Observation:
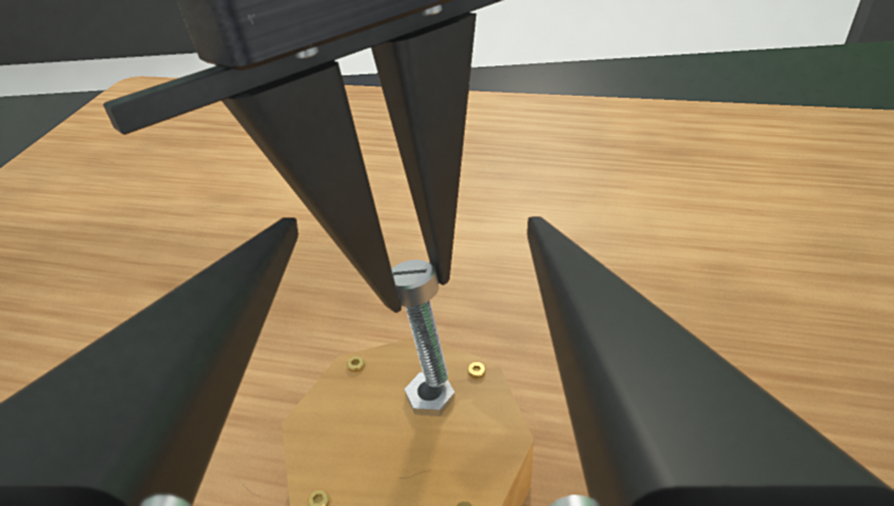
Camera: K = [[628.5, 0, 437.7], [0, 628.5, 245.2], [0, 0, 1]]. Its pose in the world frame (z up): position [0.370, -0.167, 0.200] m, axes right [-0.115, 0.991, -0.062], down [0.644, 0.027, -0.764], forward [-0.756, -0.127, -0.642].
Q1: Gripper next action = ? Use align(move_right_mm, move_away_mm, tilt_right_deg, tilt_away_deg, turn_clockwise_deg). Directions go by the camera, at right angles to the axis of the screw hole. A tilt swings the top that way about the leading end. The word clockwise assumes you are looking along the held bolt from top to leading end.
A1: align(-2.9, -2.7, 6, -10, 0)

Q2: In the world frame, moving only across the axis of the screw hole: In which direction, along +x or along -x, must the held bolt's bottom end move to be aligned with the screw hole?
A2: +x

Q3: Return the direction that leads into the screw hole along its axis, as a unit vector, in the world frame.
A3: [0.00, 0.00, -1.00]

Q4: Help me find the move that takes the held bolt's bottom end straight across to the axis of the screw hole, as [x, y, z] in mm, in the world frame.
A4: [3.2, -2.3, 0.0]

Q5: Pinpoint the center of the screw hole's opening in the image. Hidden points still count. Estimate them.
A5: [429, 390]

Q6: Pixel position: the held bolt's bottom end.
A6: [436, 379]

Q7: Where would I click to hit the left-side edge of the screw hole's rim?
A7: [416, 391]

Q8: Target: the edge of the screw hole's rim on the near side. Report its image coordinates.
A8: [430, 401]

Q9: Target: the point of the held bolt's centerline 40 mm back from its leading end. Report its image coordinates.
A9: [411, 280]

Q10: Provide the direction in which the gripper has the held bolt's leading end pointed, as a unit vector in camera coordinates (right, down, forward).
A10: [0.19, 0.85, 0.50]

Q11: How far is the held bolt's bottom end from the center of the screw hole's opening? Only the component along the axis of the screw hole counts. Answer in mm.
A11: 2.1 mm

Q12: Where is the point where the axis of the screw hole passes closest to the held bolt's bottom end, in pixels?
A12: [429, 386]

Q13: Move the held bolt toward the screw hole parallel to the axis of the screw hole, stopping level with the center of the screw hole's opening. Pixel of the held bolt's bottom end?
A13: [437, 383]

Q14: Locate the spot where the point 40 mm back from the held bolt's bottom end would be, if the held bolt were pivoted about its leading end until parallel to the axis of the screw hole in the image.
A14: [428, 292]
